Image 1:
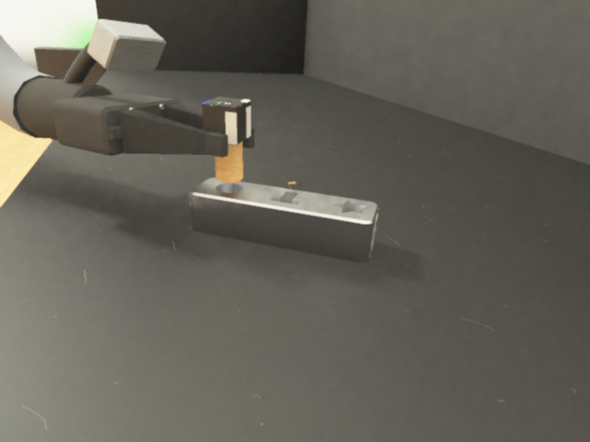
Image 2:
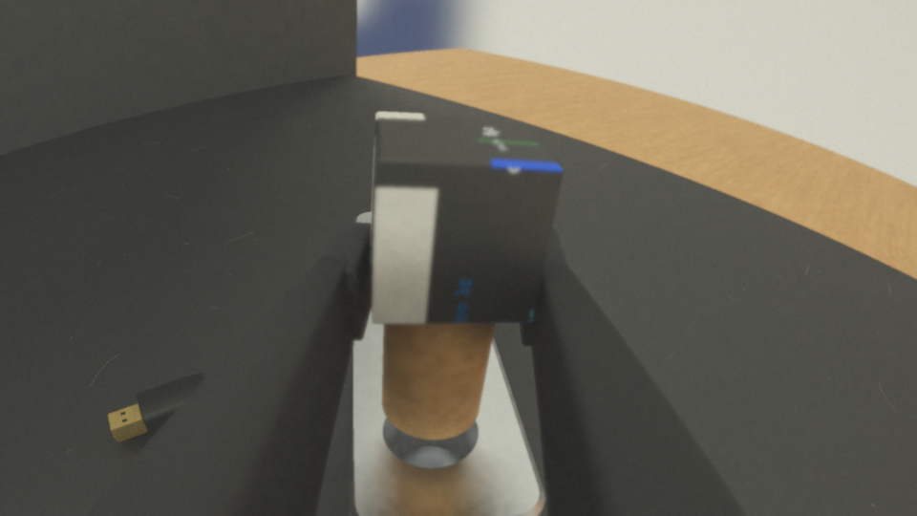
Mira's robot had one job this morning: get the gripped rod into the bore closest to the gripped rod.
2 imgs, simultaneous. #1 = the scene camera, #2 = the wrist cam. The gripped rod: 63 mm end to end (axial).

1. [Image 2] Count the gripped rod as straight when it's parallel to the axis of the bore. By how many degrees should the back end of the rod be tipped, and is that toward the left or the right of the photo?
3°, toward the left.
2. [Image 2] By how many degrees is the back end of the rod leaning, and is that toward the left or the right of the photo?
3°, toward the right.
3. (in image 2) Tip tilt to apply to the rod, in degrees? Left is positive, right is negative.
-3°
